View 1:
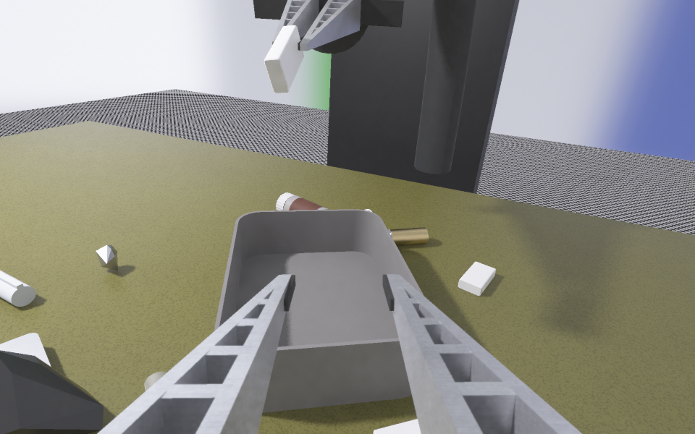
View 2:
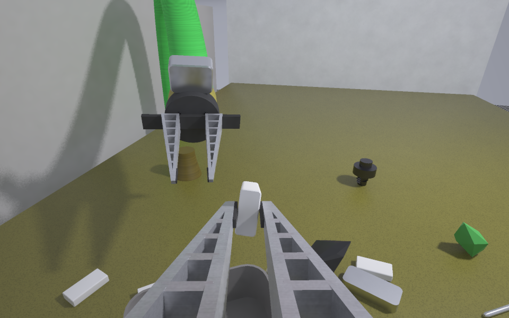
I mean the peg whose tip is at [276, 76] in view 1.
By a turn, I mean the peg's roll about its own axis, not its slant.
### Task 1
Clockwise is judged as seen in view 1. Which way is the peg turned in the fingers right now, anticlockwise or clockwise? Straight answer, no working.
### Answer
Anticlockwise
